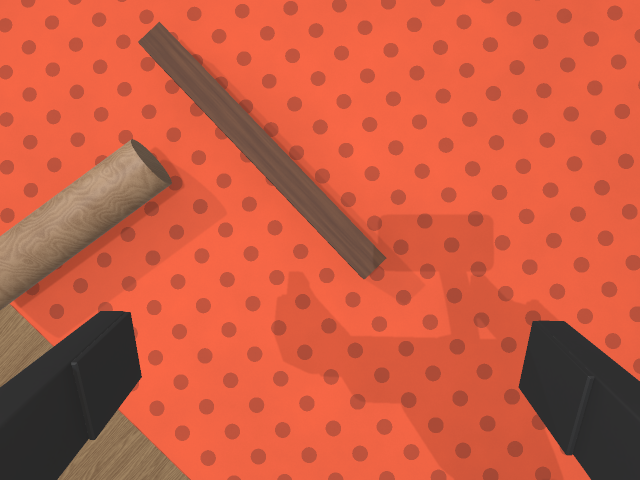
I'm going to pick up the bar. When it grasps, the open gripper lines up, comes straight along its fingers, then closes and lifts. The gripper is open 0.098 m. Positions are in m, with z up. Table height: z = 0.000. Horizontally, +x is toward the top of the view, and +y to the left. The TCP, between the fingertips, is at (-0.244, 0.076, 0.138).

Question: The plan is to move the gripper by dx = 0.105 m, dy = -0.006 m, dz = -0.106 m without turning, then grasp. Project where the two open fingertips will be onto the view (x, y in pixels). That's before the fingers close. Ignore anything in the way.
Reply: (252, 107) and (429, 108)

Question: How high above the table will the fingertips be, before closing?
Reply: 0.031 m

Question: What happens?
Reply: The fingers miss it, and close on air.
